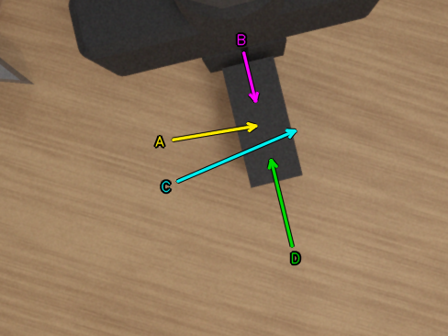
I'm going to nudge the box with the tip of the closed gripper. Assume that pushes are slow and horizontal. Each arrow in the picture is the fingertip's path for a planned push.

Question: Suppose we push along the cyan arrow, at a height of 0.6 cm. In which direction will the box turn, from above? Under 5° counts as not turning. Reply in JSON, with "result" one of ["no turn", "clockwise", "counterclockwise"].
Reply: {"result": "counterclockwise"}
